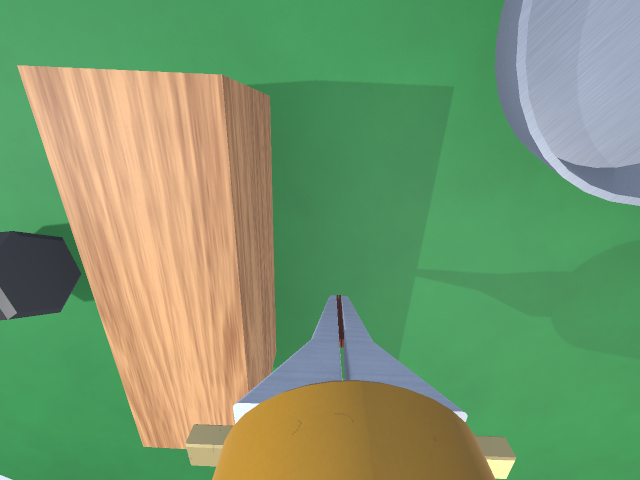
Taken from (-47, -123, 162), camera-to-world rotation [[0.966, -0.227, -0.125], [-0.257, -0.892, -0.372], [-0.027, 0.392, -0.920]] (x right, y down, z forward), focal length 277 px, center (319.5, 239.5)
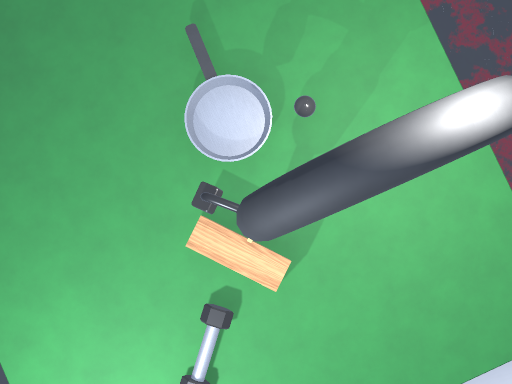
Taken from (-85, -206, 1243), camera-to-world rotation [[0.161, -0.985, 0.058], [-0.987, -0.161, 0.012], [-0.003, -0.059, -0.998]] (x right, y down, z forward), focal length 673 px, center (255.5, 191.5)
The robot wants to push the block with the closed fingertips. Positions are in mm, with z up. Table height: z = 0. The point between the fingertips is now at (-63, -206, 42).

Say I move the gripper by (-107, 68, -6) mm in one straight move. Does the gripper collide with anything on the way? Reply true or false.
true
